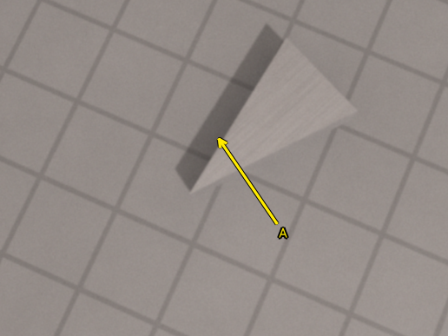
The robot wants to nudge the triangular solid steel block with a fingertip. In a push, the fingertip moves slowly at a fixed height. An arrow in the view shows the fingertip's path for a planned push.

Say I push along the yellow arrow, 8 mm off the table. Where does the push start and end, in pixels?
From [276, 223] to [219, 139]

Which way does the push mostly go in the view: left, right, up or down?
up

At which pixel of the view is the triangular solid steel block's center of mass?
[277, 117]

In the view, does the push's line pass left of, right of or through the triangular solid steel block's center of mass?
Left of it

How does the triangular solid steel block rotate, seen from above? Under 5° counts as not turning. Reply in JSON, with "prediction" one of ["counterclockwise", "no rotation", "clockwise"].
{"prediction": "clockwise"}
